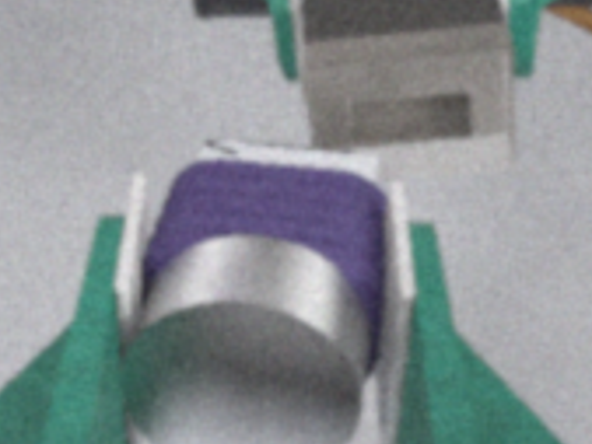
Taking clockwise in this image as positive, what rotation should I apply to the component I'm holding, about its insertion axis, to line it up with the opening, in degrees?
-9.1°
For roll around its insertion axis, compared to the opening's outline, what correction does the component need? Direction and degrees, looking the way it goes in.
Counterclockwise 9.1°
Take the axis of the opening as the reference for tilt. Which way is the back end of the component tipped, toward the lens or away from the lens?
Toward the lens
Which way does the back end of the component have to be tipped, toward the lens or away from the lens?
Away from the lens
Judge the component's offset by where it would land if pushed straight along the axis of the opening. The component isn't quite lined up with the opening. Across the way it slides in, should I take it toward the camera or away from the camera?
toward
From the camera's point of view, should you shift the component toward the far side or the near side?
The near side
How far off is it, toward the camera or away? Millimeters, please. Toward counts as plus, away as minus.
-5 mm
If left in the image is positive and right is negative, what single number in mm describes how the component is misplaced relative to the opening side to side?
+14 mm
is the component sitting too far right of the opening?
no
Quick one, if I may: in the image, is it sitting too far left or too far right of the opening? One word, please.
left
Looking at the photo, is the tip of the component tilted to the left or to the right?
To the right.
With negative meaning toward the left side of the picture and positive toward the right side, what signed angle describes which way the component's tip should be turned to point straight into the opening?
-5.3°
